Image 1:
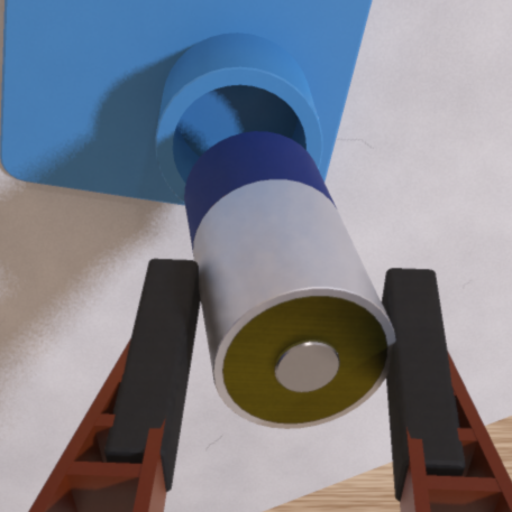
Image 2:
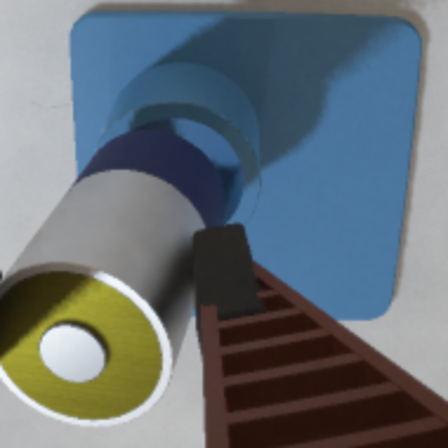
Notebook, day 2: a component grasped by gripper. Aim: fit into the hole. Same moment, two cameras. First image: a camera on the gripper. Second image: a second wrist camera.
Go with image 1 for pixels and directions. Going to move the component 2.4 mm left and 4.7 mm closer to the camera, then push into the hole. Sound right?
No. Swing the component's back end 6.3 degrees left and 3.6 degrees closer to the camera, pivoting on its tip. Then make that move, and push it straight in.
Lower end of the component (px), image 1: (253, 193)
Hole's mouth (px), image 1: (239, 149)
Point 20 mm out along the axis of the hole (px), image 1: (242, 183)
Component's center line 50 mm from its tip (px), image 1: (294, 324)
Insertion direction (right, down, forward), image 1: [-0.08, -0.52, 0.85]
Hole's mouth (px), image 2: (174, 182)
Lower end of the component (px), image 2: (153, 197)
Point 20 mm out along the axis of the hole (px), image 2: (168, 221)
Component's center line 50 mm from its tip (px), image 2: (92, 315)
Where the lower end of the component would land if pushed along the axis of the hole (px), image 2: (160, 167)
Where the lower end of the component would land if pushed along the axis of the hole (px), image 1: (250, 165)
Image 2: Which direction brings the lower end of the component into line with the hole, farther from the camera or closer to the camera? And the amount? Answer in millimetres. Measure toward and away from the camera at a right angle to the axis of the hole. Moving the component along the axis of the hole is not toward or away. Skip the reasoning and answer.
Farther, 3.2 mm
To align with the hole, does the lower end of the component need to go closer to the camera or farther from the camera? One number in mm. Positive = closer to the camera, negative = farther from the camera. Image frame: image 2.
-3.2
